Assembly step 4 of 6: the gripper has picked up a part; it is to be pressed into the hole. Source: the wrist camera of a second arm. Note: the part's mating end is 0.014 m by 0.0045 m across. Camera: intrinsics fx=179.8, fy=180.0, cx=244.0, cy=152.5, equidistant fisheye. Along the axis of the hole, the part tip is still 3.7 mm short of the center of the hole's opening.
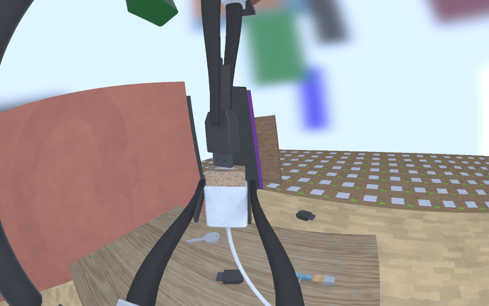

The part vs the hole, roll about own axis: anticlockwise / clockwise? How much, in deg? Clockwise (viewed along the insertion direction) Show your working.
Across its leading end, its midline runs from [216, 164] to [232, 167]
Matched to the hole, that would run from [213, 166] to [235, 165]
So it's rolled about 36° clockwise
So: 36° clockwise
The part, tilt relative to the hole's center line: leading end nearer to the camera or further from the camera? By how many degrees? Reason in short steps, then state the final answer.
If it were straight, the part would be seen about 76° from end-on
It's seen about 75° from end-on
Its tail end leans 76 - 75 = 1° nearer to the camera, so its leading end points further from the camera
So: 1° further
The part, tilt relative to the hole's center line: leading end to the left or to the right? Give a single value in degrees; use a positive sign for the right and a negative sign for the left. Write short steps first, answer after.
Leading end at [224, 166]
20 mm back along its center line: [221, 133]
If it were straight, that would be at [223, 133]
The difference has a component of 2.2 px to the left
At about 1.66 px/mm, that's 2.2 / 1.66 = 1.3 mm
Its tail end leans asin(1.3 / 20) = 4° that way, so its leading end points to the right
So: 4
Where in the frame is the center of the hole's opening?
[225, 168]
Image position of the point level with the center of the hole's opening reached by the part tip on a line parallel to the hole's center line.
[224, 171]
